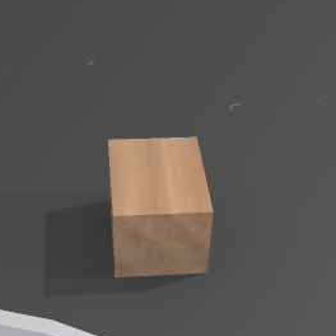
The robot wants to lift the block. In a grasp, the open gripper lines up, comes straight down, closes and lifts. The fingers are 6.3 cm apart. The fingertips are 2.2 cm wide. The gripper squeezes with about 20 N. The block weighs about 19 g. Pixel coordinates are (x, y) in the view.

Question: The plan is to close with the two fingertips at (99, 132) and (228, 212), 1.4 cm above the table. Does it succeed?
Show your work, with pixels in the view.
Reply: Way in: clear.
The fingers overlap it by 1.3 cm from their tips.
They meet a corner or a slope.
That's too steep for friction to hold.
Answer: No
